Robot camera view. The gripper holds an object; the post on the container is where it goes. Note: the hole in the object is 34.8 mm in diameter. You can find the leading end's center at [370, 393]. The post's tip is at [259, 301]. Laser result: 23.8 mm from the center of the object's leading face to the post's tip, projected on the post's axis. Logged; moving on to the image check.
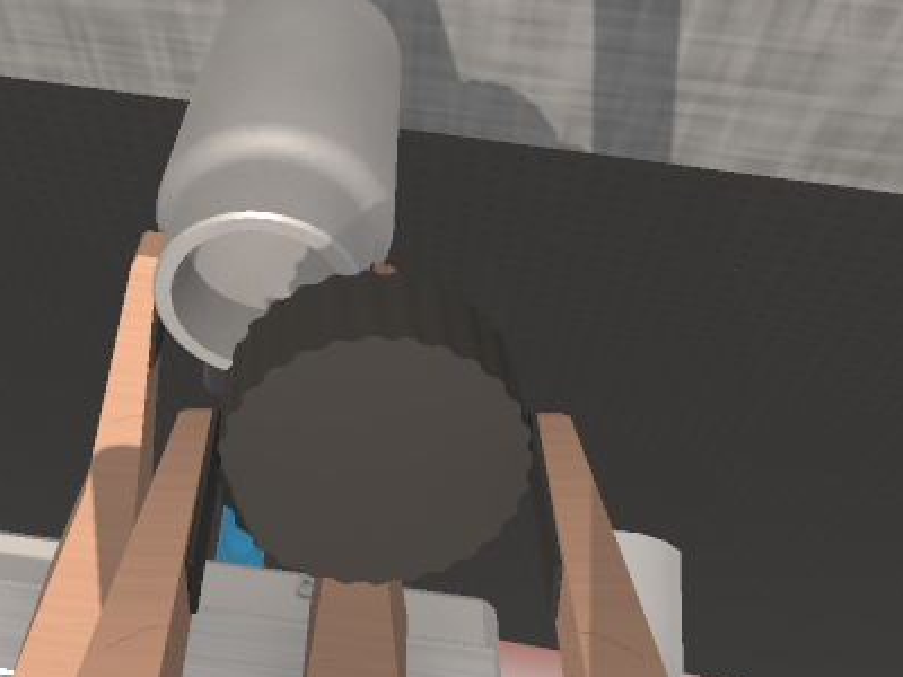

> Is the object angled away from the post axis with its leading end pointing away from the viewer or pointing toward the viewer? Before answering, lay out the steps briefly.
Leading end at [370, 393]
10 mm back along its center line: [374, 447]
If it were straight, that would be at [366, 454]
The difference has a component of 6.9 px toward the viewer
At about 5.51 px/mm, that's 6.9 / 5.51 = 1.3 mm
Its back end leans asin(1.3 / 10) = 7° that way, so its leading end points away from the viewer
Answer: away
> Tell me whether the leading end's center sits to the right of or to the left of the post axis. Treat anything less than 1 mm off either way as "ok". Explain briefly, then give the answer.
Leading end at [370, 393], post at [259, 301]
Gap along the axis ≈ 23.8 mm
Pushed straight on, it lands at [377, 273]
Its miss has a component of 113.9 px to the right
Scale that way ≈ 6.43 px/mm
Offset = 113.9 / 6.43 = 17.7 mm
Answer: right
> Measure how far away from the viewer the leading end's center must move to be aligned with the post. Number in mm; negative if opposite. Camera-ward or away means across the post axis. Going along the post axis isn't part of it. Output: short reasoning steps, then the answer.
Leading end at [370, 393], post at [259, 301]
Gap along the axis ≈ 23.8 mm
Pushed straight on, it lands at [377, 273]
Its miss has a component of 42.2 px toward the viewer
Scale that way ≈ 4.91 px/mm
Offset = 42.2 / 4.91 = 8.6 mm
Answer: 8.6
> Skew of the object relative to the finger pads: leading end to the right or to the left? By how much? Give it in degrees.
3° left
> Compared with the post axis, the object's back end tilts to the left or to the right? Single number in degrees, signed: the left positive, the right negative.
-5
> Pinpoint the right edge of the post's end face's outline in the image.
[362, 314]
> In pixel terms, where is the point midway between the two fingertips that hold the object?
[374, 430]
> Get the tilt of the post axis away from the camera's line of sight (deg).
43
